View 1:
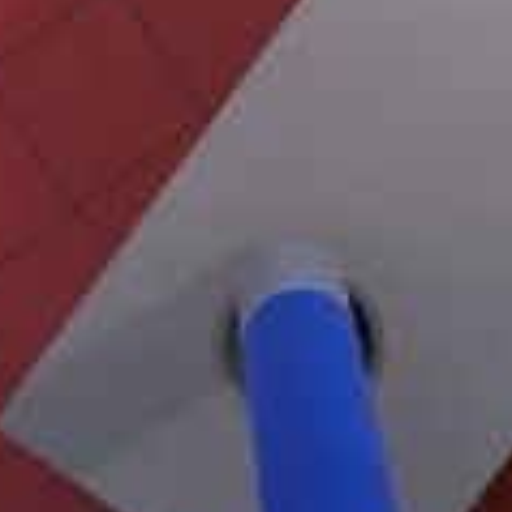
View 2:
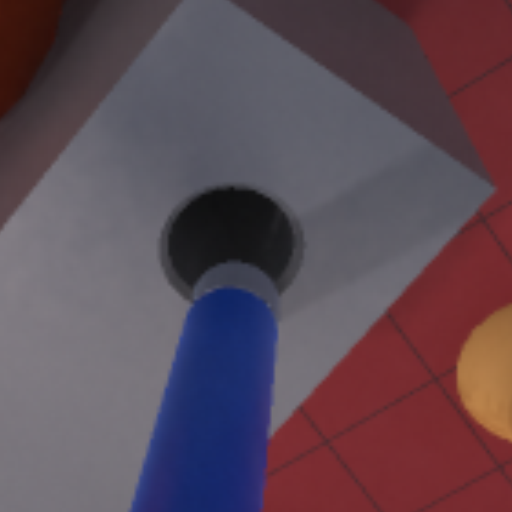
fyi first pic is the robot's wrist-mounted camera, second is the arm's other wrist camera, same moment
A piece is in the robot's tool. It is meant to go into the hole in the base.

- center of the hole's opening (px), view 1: (298, 349)
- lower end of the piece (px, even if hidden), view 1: (290, 287)
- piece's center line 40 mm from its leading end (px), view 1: (323, 478)
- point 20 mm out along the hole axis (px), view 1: (282, 392)
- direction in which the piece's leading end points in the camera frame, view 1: [-0.13, -0.36, 0.92]
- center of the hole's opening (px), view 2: (231, 248)
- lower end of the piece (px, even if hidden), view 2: (236, 302)
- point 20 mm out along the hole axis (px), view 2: (245, 334)
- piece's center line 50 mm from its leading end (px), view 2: (207, 452)
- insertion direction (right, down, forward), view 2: [-0.01, -0.37, 0.93]
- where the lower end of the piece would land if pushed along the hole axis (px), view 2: (235, 297)
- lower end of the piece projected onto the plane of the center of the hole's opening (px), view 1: (291, 285)

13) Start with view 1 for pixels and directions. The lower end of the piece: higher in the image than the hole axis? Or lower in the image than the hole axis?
higher

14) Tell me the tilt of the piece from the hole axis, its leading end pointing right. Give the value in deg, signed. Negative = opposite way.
-8

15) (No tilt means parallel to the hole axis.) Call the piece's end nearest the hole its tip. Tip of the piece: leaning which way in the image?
Left

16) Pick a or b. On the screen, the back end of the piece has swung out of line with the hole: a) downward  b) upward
a

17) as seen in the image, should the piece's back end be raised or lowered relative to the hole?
it should be raised.
